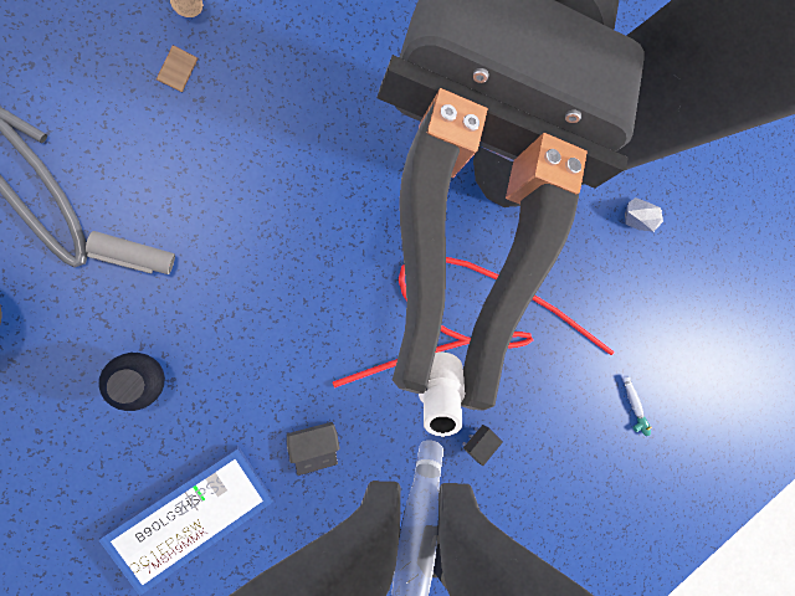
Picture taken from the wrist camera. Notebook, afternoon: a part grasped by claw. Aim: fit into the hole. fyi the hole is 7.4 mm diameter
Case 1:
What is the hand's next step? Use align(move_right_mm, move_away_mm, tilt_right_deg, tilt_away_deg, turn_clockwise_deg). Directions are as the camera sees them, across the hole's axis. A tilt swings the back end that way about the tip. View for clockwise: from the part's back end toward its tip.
align(3.2, 0.8, 8, -2, 0)
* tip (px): [431, 447]
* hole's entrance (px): [442, 424]
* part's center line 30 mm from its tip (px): [414, 564]
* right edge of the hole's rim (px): [455, 424]
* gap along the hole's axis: 8.0 mm
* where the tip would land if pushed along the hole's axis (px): [431, 423]
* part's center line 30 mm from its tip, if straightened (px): [432, 563]
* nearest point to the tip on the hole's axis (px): [443, 448]
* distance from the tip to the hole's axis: 3.3 mm
